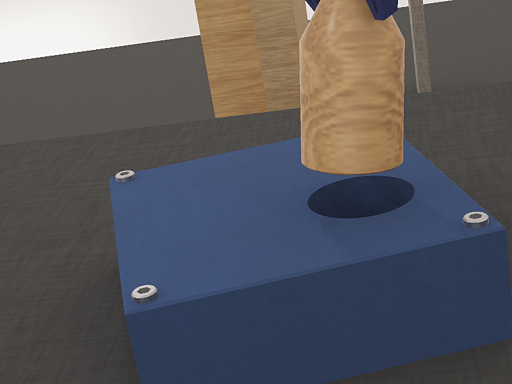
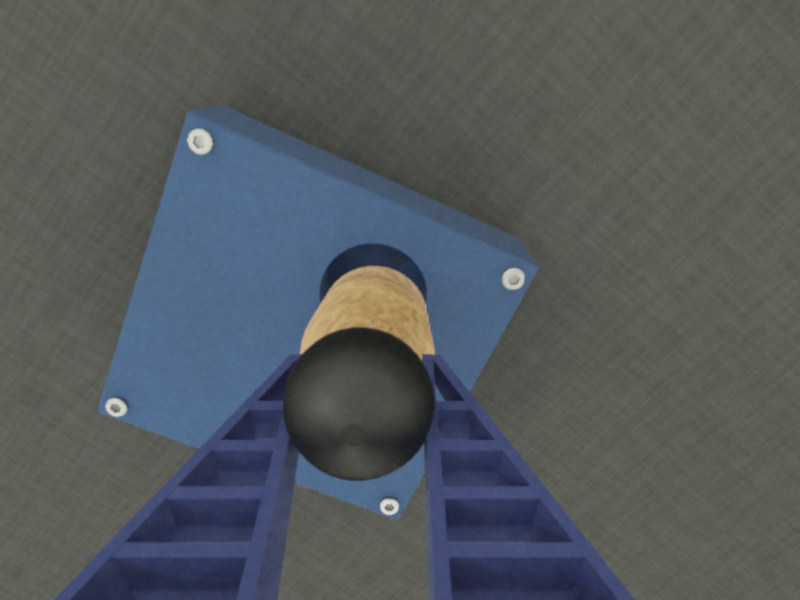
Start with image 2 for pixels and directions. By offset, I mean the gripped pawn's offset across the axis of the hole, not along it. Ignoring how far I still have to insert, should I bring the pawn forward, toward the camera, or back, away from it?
I should bring it forward.

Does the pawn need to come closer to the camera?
Yes.

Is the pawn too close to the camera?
No.

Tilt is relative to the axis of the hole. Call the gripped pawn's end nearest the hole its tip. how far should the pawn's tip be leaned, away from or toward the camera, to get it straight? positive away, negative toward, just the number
-9°

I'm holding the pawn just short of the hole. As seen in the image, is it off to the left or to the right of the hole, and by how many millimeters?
To the right, 1.0 mm

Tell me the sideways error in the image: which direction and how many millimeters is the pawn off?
Right, 1.0 mm
